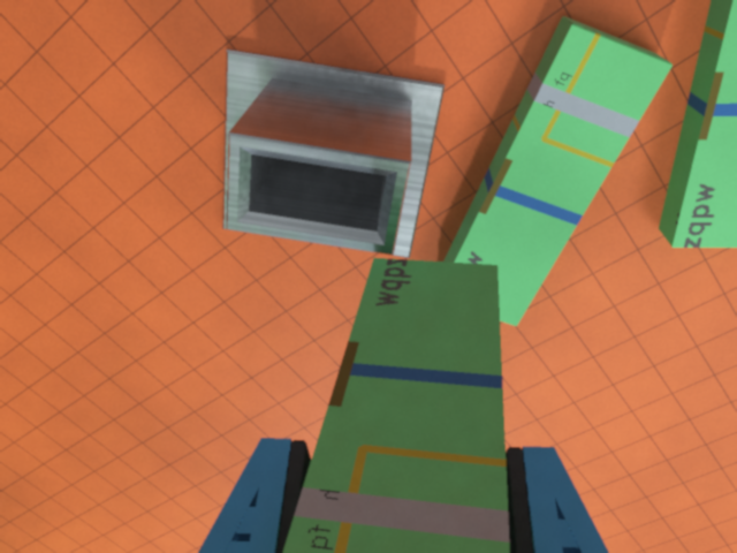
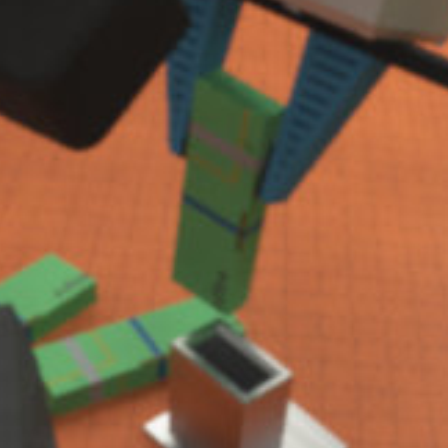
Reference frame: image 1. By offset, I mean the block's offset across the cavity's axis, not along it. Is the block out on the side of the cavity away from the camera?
Yes
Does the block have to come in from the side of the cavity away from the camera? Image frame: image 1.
Yes
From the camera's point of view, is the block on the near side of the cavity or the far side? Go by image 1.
The far side.
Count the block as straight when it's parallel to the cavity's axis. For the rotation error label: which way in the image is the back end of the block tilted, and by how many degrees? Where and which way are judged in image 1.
Left, 5°
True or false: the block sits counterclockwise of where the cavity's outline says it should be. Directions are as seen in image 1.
True.
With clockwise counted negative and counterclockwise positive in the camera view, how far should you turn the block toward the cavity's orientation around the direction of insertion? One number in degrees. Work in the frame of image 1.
-9°
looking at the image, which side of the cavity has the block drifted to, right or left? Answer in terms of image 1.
right
